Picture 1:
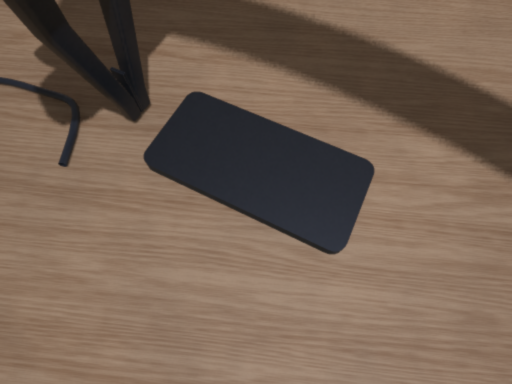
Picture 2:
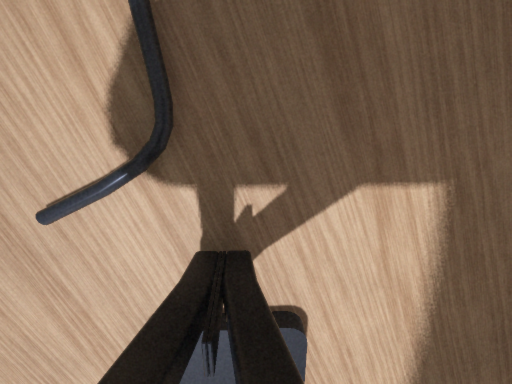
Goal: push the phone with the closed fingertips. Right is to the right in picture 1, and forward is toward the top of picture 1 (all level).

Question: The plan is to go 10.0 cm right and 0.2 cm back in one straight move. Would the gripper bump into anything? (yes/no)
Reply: yes
